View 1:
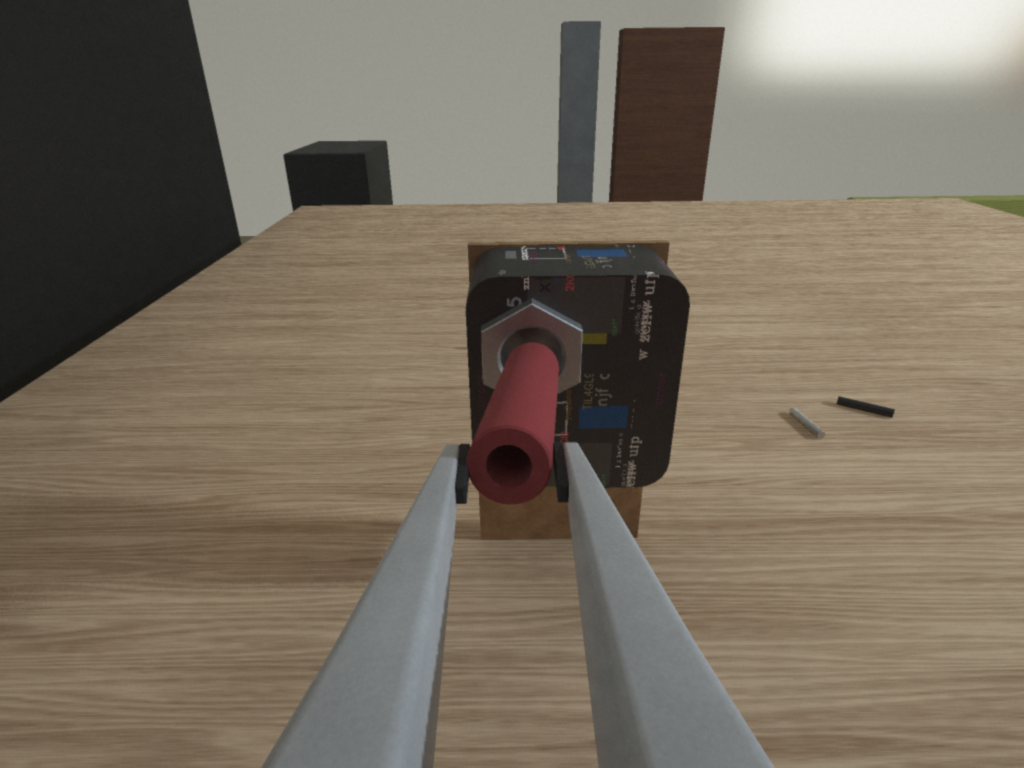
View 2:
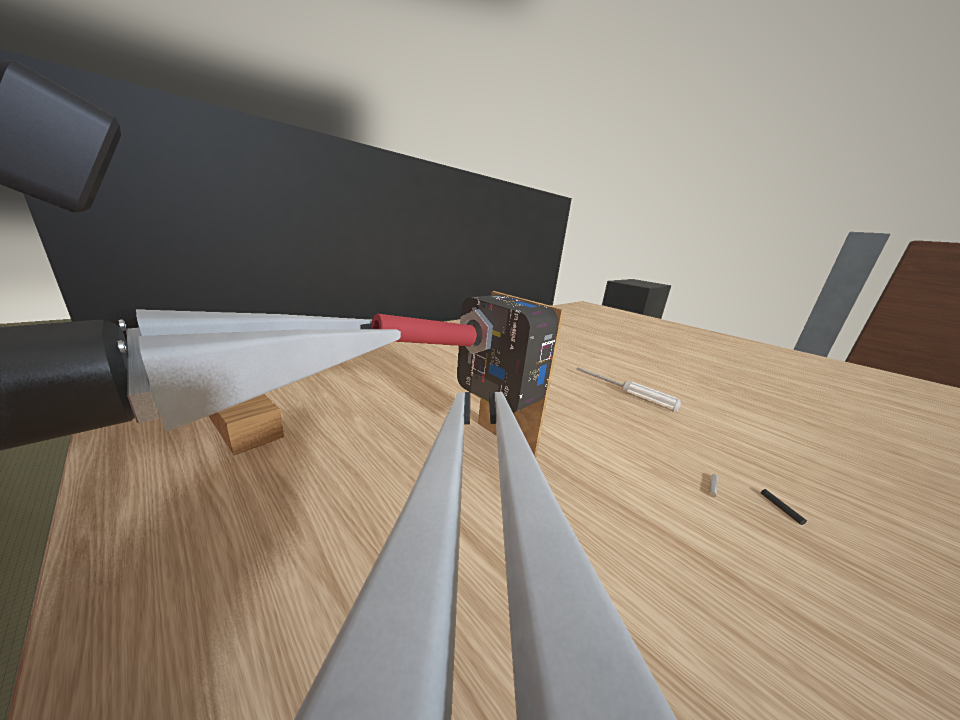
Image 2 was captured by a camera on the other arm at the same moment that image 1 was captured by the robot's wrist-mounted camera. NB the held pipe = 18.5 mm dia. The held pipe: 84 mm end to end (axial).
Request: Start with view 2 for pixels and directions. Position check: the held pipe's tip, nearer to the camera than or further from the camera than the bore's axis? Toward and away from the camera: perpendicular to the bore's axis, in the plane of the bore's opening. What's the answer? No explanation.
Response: further

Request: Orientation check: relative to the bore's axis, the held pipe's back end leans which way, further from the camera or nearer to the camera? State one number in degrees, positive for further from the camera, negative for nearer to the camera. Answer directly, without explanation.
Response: 0.6

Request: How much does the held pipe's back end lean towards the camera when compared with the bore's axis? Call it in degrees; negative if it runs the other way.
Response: -0.6
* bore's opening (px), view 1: (531, 358)
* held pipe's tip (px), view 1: (532, 368)
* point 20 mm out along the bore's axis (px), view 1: (534, 384)
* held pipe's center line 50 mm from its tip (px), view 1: (521, 415)
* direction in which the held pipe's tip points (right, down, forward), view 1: [0.09, -0.27, 0.96]
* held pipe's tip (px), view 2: (469, 335)
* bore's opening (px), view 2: (472, 332)
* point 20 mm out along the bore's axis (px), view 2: (455, 336)
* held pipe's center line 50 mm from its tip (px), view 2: (419, 331)
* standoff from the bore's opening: 4 mm
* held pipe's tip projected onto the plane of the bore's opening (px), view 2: (472, 335)
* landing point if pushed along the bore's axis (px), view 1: (531, 363)

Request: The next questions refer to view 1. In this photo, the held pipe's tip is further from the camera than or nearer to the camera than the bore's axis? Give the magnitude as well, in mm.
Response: further, 2 mm

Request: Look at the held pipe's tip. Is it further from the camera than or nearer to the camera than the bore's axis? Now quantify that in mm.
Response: further, 2 mm
